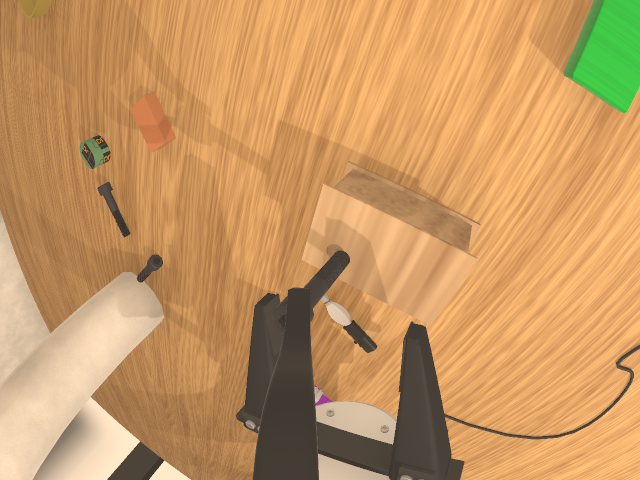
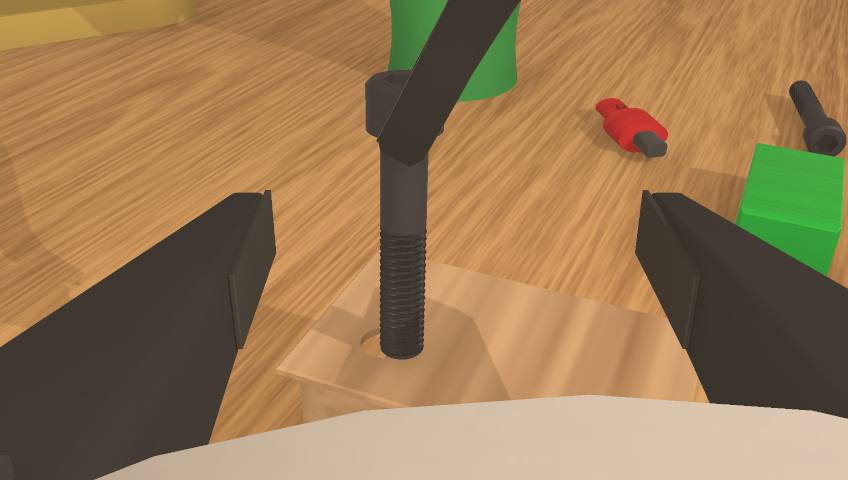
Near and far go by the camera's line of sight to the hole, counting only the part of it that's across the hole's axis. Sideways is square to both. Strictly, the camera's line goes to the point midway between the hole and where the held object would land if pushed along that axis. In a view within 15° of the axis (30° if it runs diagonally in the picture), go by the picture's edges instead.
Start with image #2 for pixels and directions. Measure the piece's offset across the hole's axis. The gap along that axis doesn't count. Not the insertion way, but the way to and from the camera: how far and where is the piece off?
2.2 mm too close to the camera
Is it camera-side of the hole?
Yes.
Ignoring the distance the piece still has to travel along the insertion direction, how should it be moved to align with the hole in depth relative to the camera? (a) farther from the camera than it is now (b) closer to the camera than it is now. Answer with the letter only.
a
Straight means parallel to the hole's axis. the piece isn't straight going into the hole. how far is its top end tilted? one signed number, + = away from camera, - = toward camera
+6°
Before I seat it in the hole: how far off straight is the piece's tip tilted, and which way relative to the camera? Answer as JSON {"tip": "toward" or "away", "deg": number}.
{"tip": "toward", "deg": 6}
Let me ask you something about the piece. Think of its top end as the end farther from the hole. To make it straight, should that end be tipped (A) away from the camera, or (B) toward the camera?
B
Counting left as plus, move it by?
3.1 mm
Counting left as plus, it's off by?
-3.1 mm
